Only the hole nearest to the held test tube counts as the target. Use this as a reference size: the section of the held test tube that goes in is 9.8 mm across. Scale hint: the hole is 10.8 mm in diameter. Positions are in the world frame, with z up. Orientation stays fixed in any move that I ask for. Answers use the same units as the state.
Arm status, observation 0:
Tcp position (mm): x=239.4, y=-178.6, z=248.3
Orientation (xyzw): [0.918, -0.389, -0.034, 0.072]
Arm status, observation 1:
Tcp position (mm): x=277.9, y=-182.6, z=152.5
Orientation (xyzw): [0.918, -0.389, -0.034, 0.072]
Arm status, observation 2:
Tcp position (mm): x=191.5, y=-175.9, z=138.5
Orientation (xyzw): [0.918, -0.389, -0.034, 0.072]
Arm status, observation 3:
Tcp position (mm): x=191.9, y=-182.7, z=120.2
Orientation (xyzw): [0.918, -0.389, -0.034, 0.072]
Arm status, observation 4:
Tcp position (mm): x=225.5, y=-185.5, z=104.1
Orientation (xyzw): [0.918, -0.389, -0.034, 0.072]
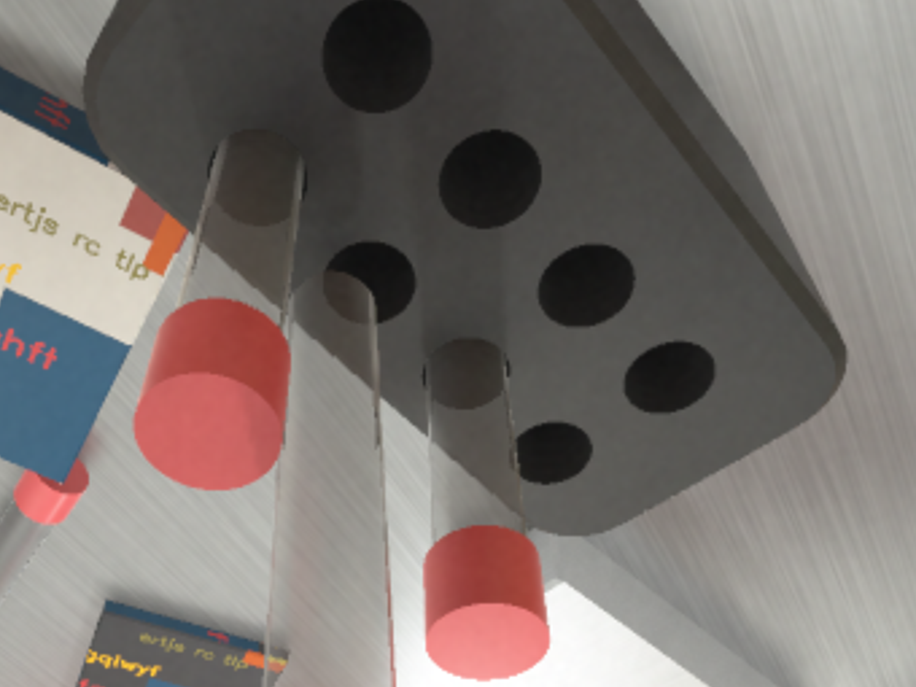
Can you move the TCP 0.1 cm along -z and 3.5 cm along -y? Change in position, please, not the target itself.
x=0.0, y=-35.0, z=-1.0
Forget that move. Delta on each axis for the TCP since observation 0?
x=-13.9, y=-6.9, z=-144.2
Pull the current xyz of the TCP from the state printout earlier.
x=225.5, y=-185.5, z=104.1
